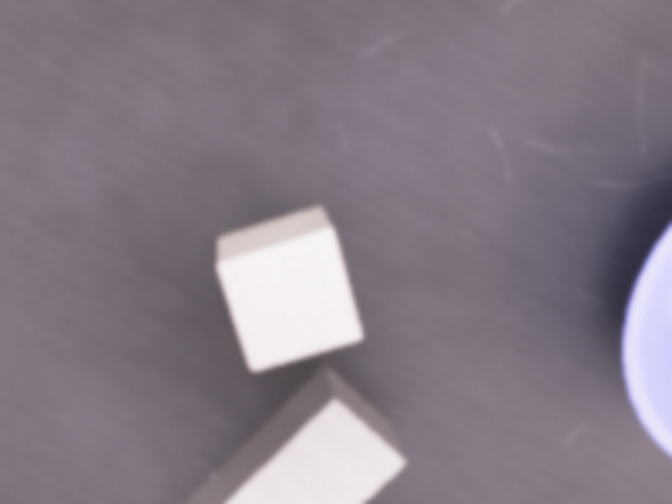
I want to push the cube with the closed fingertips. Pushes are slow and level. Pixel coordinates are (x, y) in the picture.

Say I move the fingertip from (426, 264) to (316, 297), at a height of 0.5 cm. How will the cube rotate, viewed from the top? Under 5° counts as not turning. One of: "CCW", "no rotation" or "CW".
CW
